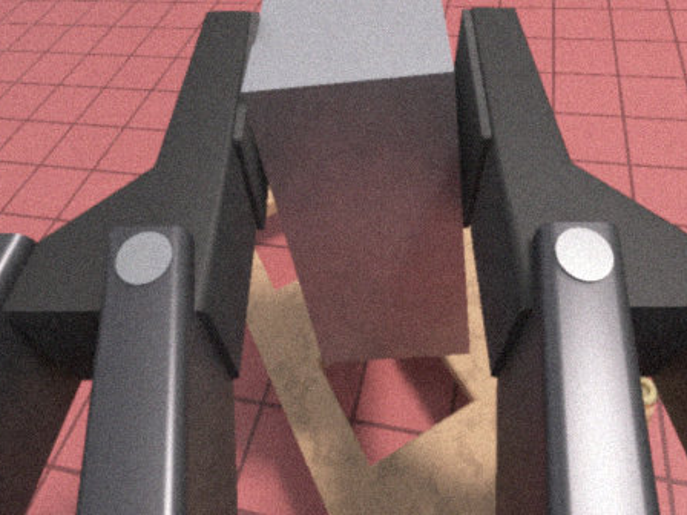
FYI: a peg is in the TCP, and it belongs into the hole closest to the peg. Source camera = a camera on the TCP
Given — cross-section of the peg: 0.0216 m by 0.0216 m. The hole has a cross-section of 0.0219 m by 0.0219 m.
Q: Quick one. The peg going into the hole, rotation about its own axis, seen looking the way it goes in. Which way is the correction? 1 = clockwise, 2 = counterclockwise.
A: 2

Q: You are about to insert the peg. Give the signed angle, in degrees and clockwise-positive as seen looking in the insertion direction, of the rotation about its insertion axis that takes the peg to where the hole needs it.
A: -28°

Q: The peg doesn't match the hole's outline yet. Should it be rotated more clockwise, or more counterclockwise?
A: It should be rotated more counterclockwise.

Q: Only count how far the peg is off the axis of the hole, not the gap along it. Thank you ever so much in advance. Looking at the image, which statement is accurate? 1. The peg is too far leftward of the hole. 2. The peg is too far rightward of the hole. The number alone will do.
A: 2

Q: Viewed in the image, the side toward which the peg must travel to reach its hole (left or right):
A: Left

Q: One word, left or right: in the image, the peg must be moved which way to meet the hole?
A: left

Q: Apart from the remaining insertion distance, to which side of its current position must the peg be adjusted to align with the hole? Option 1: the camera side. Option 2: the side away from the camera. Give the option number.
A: 2

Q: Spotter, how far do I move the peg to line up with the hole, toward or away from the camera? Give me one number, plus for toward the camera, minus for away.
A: -3 mm

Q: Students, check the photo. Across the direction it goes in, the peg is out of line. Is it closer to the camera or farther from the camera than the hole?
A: Closer
